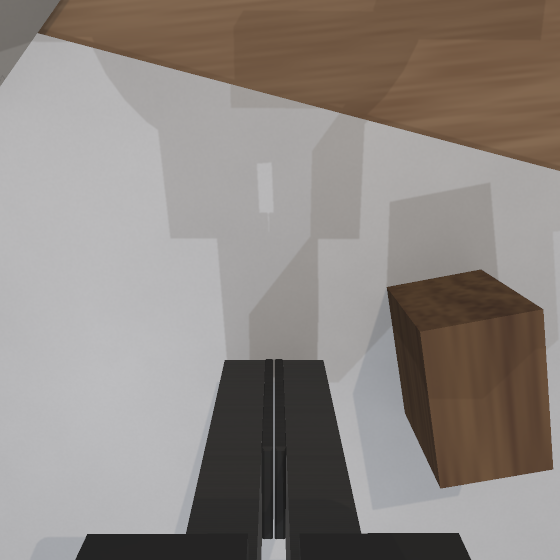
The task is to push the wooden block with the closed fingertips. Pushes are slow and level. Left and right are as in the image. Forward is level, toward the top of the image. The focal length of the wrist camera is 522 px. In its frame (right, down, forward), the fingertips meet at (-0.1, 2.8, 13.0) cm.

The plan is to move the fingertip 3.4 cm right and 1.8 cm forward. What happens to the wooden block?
It slides, and turns clockwise by about 15° (seen from above).
